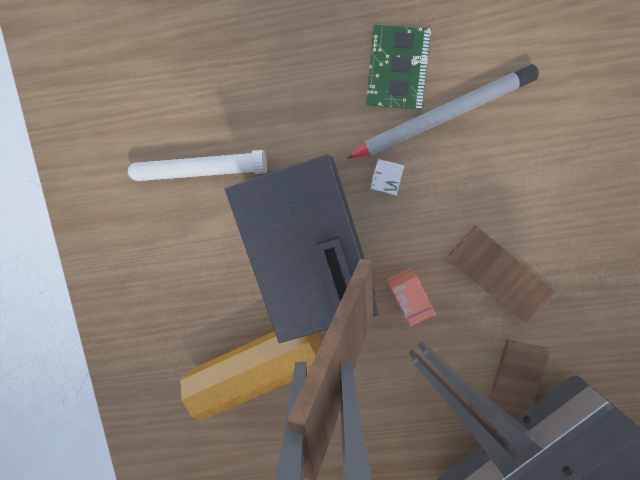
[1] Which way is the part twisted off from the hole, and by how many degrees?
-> Clockwise, 18°
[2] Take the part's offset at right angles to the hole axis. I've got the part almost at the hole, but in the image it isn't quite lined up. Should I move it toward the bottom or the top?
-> bottom
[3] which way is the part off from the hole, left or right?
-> right
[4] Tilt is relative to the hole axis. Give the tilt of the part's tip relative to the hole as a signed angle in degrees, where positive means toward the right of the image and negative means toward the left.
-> +17°
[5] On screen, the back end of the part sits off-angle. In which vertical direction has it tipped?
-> Down
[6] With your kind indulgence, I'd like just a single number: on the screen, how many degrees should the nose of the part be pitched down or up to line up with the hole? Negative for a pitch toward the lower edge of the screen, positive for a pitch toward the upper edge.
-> -25°
